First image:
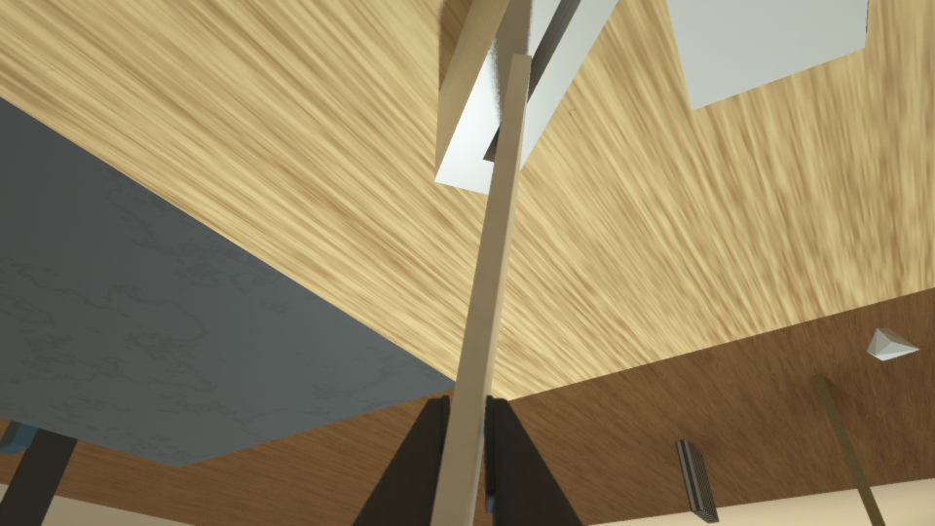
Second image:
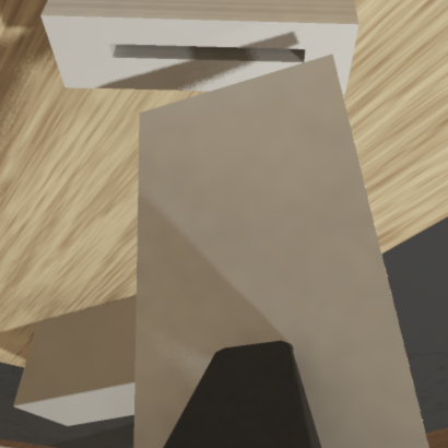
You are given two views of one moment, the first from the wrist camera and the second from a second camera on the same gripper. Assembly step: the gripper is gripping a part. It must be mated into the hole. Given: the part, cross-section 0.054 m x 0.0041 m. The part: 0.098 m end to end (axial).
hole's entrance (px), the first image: (526, 88)
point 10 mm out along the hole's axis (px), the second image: (205, 75)
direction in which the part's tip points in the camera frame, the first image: [0.15, -0.82, 0.55]
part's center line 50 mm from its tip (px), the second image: (252, 258)
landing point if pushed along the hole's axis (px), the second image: (236, 56)
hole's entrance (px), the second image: (208, 53)
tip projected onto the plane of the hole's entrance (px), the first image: (511, 110)
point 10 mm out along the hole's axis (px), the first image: (529, 112)
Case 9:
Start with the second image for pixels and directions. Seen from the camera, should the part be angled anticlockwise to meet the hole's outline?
No
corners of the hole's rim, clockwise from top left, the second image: (109, 43), (305, 49), (304, 62), (112, 57)
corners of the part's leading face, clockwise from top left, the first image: (513, 53), (531, 55), (515, 211), (501, 210)
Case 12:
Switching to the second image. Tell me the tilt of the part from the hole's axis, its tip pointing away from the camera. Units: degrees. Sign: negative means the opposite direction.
-7
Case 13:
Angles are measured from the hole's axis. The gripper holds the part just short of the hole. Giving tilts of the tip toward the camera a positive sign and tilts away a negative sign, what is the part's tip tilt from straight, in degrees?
+7°
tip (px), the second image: (234, 89)
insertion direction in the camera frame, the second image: [0.00, -0.80, 0.61]
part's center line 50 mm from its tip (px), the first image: (488, 313)
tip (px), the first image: (514, 145)
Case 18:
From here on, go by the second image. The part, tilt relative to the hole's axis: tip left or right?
left
